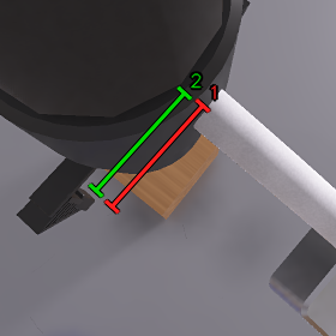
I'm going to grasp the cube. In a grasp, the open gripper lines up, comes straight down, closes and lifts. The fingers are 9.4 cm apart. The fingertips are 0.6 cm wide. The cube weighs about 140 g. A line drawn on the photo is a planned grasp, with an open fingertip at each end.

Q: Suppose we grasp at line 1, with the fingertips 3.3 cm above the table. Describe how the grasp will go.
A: It's held firmly, and lifts cleanly.
